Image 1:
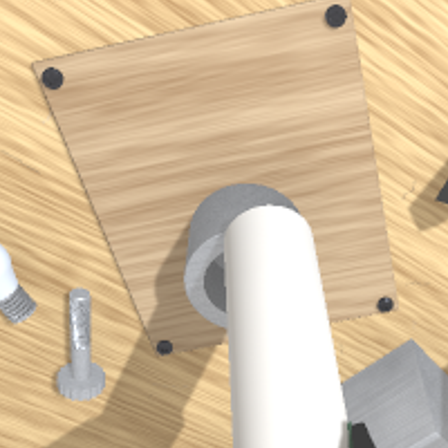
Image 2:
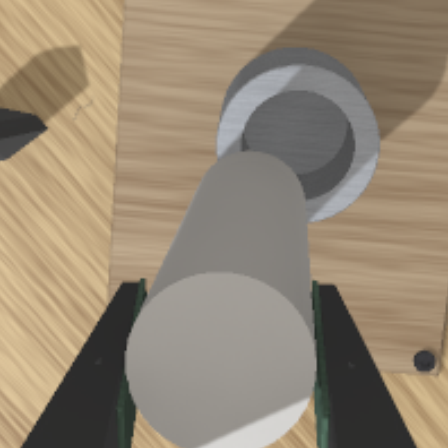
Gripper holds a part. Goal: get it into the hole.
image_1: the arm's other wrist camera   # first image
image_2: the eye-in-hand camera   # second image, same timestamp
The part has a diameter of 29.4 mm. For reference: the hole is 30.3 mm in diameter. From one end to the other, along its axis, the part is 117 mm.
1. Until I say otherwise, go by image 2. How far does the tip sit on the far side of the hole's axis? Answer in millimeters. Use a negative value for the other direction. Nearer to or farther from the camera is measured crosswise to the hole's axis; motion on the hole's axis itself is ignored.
15
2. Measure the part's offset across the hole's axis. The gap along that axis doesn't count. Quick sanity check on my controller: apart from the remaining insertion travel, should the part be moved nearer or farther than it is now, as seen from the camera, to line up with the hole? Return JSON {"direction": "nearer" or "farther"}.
{"direction": "nearer"}
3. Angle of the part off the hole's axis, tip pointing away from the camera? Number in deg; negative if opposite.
5
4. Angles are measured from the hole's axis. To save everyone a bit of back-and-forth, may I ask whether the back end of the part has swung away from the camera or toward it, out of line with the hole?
Toward
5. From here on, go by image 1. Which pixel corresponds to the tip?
[268, 242]
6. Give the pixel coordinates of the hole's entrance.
[247, 283]
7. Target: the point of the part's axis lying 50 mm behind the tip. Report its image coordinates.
[281, 349]
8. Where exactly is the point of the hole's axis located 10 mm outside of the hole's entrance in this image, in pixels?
[247, 300]
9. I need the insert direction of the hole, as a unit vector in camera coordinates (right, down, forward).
[-0.07, -0.61, 0.79]
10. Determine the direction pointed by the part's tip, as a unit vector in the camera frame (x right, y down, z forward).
[-0.11, -0.67, 0.73]
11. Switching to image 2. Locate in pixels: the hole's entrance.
[297, 146]
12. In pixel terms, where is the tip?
[250, 205]
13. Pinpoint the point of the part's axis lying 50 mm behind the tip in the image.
[241, 253]
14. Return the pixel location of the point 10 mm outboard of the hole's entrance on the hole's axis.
[299, 155]
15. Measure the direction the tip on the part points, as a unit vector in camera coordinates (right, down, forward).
[0.04, -0.12, 0.99]
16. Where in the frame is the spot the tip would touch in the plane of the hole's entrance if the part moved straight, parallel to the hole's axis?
[250, 202]
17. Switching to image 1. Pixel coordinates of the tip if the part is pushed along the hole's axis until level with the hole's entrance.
[268, 237]
